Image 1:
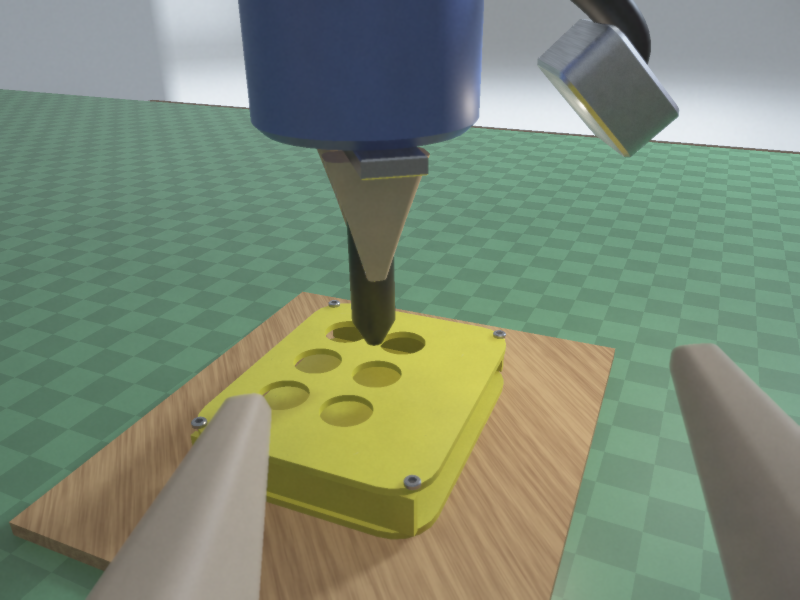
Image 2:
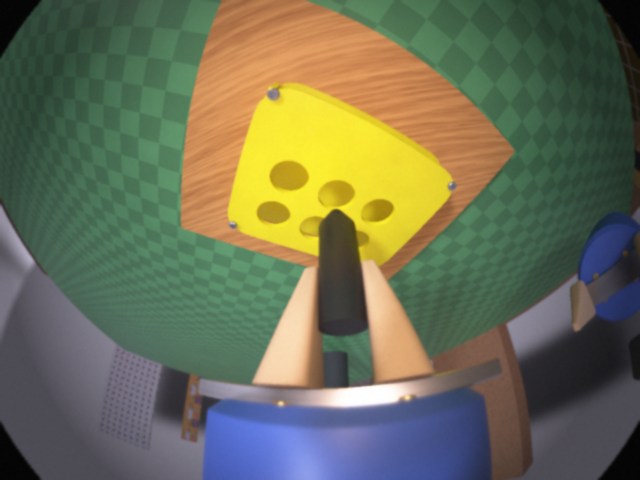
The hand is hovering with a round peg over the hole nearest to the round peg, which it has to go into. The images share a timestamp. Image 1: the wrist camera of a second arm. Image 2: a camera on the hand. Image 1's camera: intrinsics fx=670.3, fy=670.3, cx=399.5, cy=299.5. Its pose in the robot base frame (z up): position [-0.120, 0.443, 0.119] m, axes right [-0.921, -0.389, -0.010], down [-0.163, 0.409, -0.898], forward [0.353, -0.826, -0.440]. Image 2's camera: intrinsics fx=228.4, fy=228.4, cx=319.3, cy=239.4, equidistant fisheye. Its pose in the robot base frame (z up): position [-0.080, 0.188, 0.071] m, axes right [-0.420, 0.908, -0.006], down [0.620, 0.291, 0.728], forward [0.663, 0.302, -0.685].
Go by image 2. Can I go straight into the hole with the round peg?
Yes. It's lined up and straight, so push it straight in.
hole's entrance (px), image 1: (376, 373)
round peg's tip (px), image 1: (374, 341)
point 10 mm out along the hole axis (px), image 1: (376, 353)
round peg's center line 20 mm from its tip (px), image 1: (372, 298)
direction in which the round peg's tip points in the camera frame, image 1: [0.02, 0.90, 0.44]
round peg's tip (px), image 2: (336, 213)
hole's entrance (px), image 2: (336, 195)
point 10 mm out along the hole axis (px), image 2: (337, 207)
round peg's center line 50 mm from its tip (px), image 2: (342, 303)
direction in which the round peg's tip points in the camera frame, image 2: [0.00, -0.73, 0.68]
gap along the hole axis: 14.9 mm
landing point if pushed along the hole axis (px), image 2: (334, 196)
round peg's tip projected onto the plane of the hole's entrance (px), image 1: (375, 372)
